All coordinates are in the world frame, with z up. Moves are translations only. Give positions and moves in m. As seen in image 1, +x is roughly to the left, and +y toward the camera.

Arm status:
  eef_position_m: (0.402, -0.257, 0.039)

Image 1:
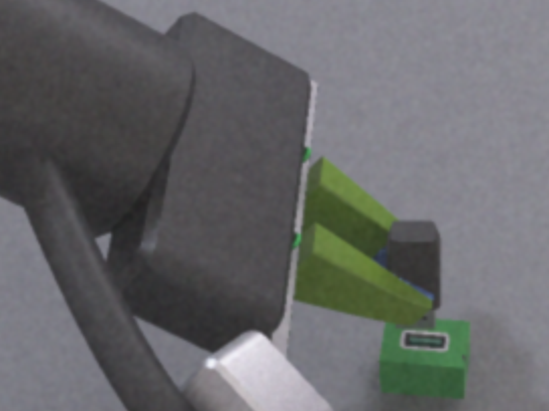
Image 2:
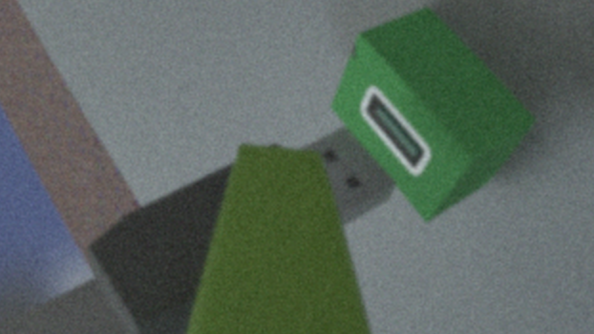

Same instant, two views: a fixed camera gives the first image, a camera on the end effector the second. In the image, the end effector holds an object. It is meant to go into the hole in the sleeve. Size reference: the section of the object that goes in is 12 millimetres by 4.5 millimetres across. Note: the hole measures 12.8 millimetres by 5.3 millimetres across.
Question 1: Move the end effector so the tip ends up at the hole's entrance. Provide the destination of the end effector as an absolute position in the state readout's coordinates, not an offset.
(0.399, -0.257, 0.031)
